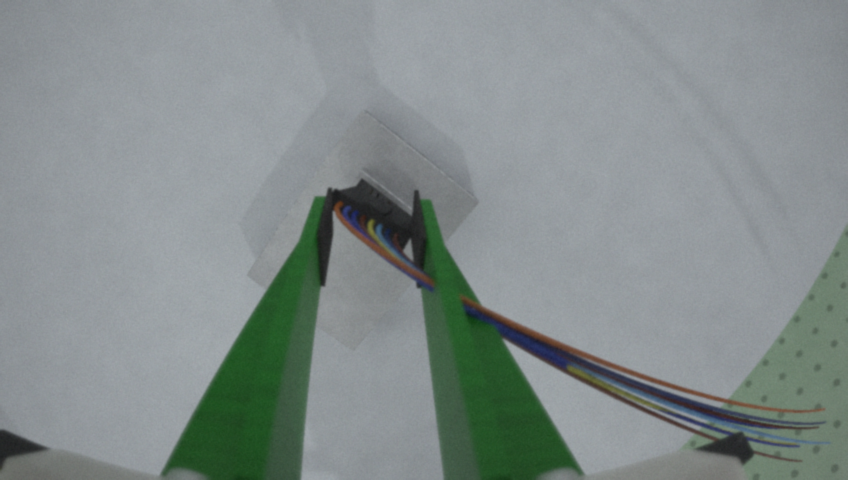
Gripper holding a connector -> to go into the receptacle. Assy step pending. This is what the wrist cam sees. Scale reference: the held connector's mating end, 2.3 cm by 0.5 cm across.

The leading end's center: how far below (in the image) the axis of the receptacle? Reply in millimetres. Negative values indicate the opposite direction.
0.0
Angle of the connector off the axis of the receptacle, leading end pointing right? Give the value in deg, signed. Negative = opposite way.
7
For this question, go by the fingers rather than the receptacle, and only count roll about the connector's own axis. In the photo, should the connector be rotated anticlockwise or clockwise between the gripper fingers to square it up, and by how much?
It should be rotated 26° anticlockwise between the fingers.
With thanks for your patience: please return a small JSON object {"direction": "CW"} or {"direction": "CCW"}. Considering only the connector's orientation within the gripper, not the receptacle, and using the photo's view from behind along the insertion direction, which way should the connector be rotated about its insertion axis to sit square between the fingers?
{"direction": "CCW"}
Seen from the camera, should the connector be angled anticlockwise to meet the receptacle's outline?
No
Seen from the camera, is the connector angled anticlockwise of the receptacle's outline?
Yes
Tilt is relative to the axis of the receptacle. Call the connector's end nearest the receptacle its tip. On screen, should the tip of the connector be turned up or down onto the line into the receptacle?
up
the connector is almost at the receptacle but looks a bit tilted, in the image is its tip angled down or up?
its tip is angled down.
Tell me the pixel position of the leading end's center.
(383, 209)
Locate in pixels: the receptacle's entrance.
(384, 205)
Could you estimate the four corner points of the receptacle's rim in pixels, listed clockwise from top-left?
(361, 177), (417, 220), (407, 233), (351, 190)
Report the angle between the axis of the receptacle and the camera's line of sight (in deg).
13°
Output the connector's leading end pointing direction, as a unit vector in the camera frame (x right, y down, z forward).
[0.09, -0.17, 0.98]
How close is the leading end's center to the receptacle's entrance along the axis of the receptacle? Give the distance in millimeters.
Hard to tell from nearly end-on: probably 0 to 15 mm. A side view would settle it.
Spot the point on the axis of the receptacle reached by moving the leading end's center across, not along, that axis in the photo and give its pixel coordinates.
(383, 209)
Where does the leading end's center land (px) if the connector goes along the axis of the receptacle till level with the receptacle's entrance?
(384, 205)
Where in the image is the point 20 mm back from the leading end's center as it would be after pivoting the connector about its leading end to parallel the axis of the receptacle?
(378, 225)
